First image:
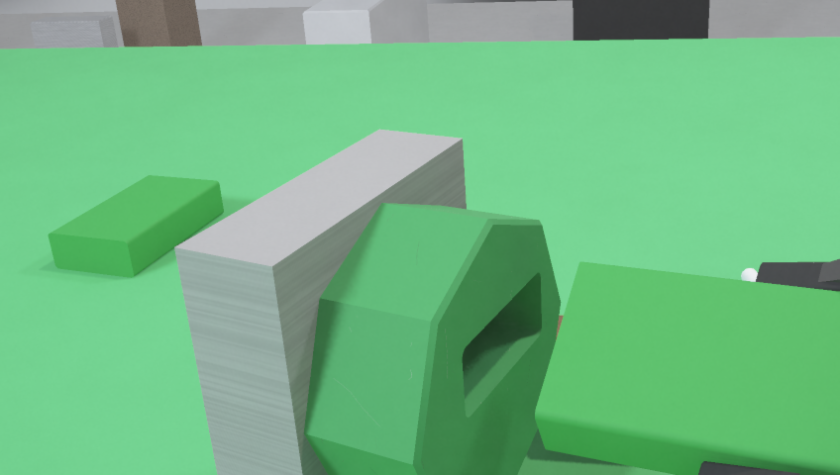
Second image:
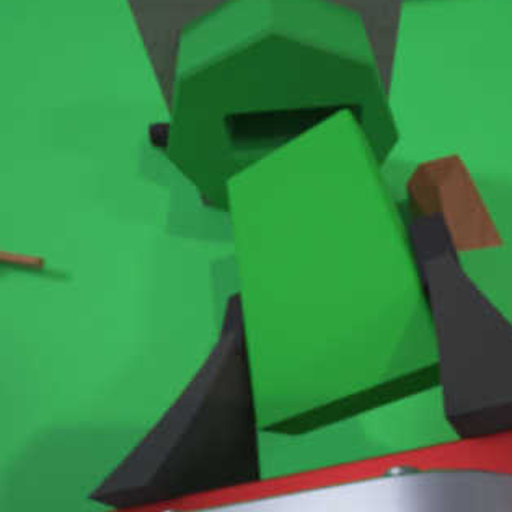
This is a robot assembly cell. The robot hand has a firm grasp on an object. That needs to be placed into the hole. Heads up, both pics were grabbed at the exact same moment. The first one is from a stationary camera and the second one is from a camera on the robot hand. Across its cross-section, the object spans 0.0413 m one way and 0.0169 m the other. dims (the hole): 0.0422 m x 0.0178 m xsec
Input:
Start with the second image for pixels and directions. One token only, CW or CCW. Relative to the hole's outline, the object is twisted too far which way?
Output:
CCW
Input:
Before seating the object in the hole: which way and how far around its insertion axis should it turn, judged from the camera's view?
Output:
clockwise 28°
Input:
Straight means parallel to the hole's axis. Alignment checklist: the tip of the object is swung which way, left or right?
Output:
left
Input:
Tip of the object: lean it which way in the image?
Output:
Right
